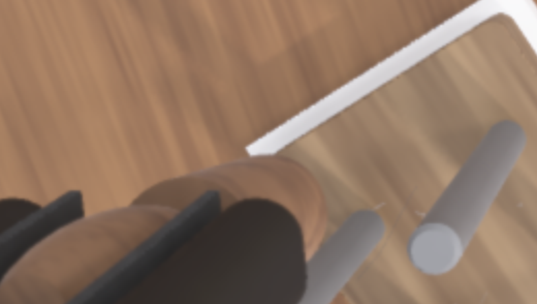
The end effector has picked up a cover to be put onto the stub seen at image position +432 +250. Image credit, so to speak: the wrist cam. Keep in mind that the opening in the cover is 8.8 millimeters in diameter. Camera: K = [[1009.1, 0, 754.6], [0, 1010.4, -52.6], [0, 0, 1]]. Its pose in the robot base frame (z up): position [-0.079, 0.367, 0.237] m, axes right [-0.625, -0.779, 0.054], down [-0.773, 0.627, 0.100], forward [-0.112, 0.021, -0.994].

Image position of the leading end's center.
(266, 215)
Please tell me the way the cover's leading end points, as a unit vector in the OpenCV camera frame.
[0.00, 0.06, 1.00]
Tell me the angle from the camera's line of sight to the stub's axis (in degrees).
26°
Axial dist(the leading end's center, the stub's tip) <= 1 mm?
no
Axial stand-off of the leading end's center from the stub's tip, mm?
26.8 mm
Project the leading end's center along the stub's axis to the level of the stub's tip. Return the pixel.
(339, 153)
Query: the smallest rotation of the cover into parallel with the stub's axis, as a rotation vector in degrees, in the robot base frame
[-3, -9, 0]
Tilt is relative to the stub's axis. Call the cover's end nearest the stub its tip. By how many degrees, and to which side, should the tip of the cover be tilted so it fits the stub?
3° to the left
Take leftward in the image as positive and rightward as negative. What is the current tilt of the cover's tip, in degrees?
-3°
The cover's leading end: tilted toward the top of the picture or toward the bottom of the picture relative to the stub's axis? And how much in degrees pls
down, 9°
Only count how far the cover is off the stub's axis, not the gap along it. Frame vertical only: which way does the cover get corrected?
Toward the bottom
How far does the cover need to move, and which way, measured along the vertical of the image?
16.1 mm toward the bottom
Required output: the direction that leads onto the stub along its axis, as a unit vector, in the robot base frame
[0.00, 0.00, -1.00]
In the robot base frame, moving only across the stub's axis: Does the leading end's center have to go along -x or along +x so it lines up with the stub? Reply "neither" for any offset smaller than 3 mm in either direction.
-x
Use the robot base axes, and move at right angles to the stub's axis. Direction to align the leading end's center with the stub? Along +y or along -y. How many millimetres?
-y, 0.7 mm
